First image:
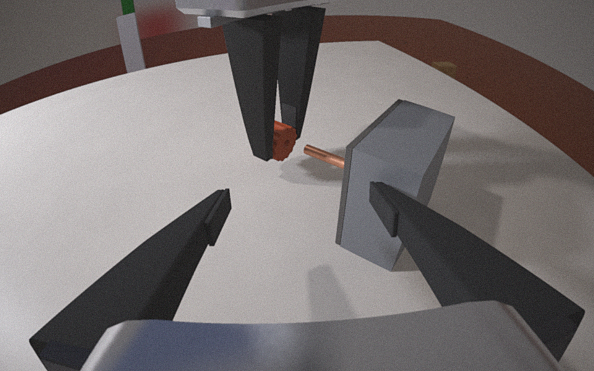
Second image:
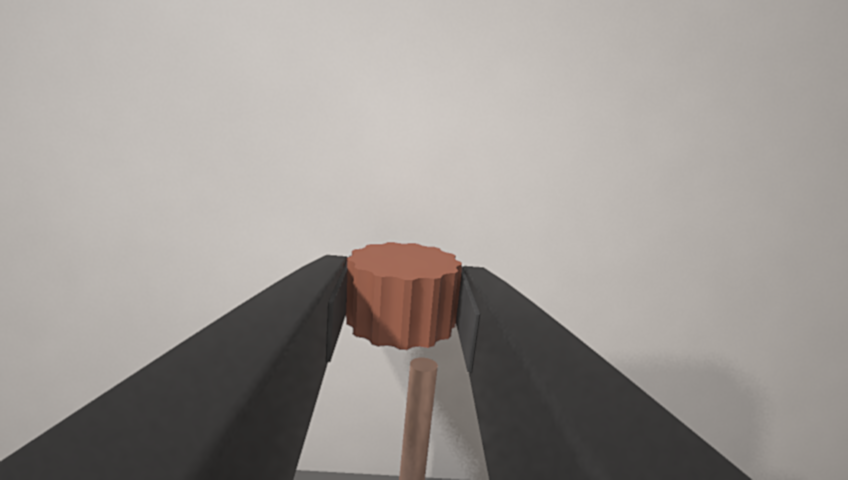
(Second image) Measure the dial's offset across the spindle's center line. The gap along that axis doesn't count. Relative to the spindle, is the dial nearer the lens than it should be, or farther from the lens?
Nearer
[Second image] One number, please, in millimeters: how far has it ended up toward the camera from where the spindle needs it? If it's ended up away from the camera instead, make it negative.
+3 mm
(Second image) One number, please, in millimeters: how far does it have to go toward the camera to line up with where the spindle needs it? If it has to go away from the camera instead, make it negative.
-3 mm
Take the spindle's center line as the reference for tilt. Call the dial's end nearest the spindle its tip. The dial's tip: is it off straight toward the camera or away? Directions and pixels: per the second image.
Away, by 3°.
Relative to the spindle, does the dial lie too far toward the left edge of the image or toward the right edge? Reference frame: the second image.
It lies too far toward the left edge.
